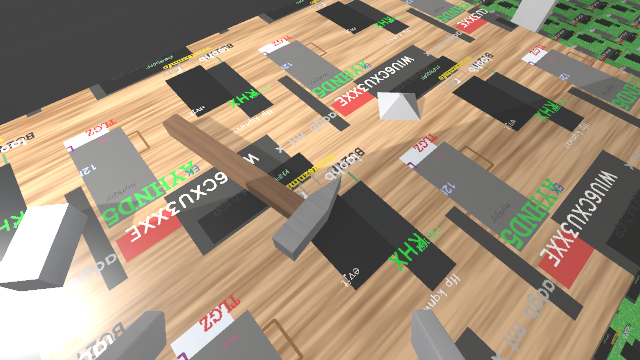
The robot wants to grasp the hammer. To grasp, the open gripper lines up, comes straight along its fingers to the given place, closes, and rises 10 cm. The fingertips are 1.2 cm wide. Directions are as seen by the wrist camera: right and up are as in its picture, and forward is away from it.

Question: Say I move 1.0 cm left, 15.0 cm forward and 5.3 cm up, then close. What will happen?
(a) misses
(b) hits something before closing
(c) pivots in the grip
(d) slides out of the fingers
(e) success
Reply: a
